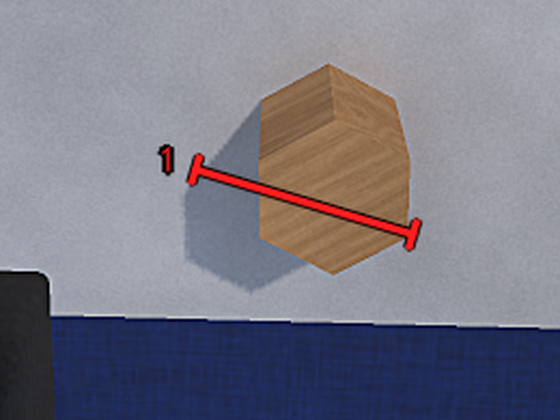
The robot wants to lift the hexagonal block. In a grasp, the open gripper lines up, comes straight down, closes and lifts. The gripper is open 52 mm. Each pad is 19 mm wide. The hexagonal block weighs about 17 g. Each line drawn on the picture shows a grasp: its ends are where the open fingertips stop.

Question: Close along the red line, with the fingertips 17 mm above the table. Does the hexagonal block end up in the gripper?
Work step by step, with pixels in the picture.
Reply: Open fingertips: (195, 169) and (412, 234)
Way in: clear.
The fingers overlap it by 15 mm from their tips.
Width at the pads: 34 mm
Once gripped, the pads press on it about 10° from head-on.
Weight: about 17 g
Center of mass: (330, 164), 10 mm horizontally from the middle of where it's gripped
The pads can hold that.
Answer: Yes.
